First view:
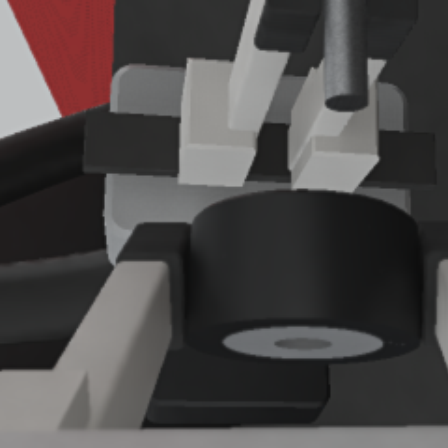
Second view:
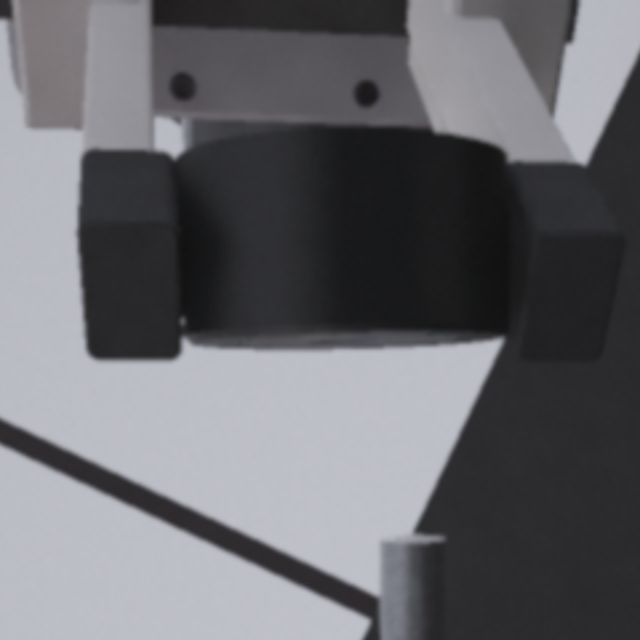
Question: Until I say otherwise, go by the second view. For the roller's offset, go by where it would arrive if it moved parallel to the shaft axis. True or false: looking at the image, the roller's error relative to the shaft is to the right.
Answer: False
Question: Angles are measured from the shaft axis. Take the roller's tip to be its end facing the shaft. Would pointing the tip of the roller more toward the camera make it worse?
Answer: Yes
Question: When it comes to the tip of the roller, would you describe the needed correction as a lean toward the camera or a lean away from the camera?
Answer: Away
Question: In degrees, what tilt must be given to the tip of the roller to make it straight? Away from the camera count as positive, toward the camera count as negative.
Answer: +2°
